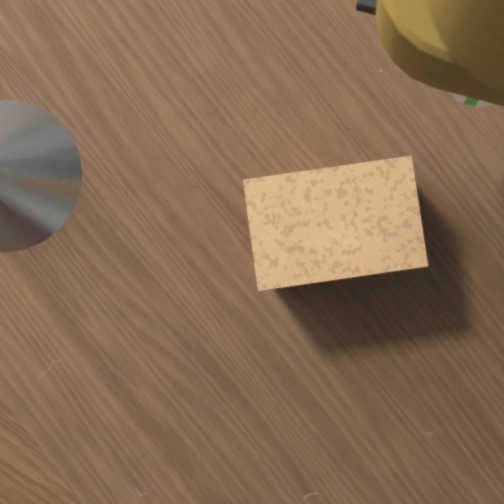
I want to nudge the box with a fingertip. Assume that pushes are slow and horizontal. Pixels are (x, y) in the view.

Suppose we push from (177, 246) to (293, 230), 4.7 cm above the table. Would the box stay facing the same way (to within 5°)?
Yes
